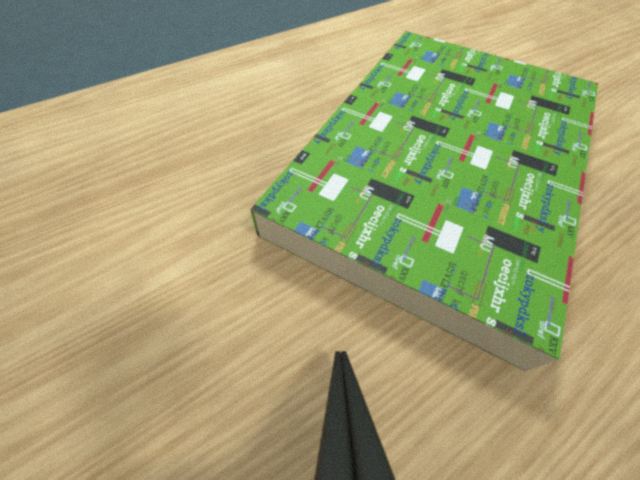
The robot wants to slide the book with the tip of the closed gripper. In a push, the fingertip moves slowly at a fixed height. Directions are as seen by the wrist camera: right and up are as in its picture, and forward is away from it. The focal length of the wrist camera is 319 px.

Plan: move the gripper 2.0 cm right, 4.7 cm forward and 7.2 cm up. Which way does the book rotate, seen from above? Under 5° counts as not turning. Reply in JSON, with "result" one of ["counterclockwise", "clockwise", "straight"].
{"result": "clockwise"}

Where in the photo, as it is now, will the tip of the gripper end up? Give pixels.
(371, 198)

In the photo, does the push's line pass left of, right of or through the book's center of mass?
Left of it
